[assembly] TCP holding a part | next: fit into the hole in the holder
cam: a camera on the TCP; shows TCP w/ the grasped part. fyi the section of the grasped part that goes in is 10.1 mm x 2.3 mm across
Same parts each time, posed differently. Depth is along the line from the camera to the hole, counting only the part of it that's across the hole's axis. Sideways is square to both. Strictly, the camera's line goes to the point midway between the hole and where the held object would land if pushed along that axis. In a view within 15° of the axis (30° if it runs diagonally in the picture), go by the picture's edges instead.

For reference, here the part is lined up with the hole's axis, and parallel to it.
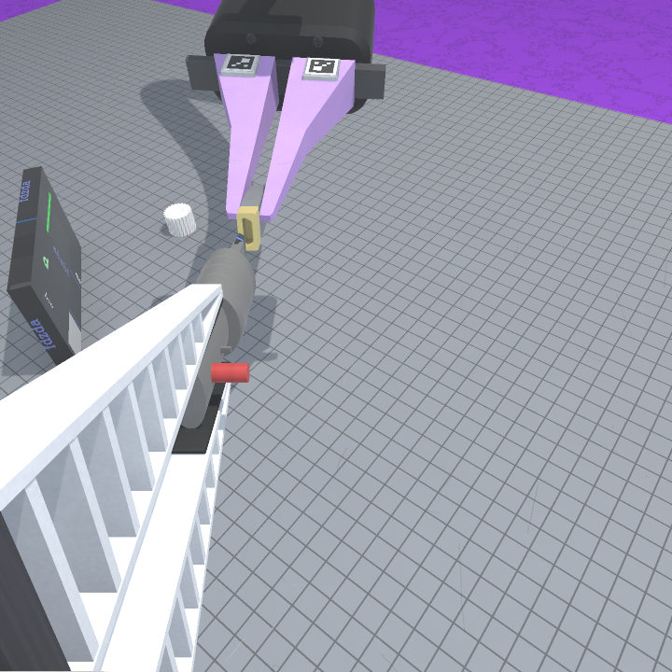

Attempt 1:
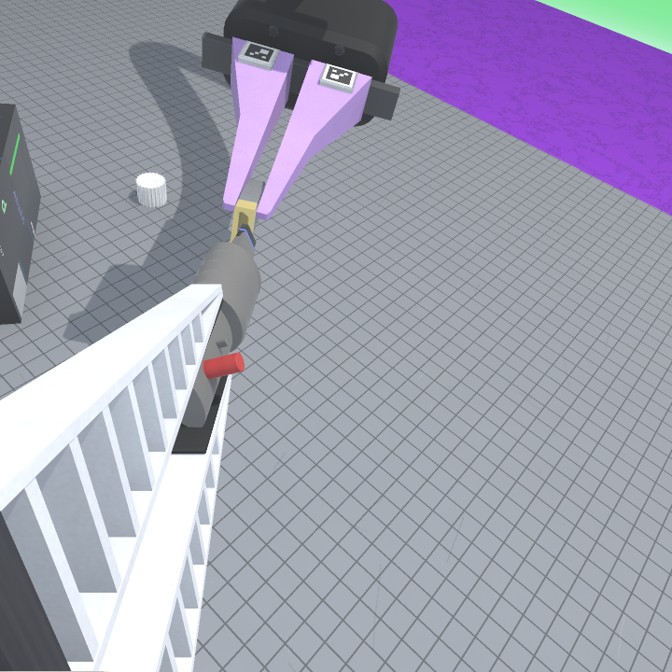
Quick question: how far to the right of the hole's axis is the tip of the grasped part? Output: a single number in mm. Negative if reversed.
3.7
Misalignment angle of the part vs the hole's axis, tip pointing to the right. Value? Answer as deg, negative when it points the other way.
1
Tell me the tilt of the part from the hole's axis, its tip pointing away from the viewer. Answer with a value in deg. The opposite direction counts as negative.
-4
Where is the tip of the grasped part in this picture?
(249, 234)
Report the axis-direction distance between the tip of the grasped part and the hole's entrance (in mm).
10.9 mm
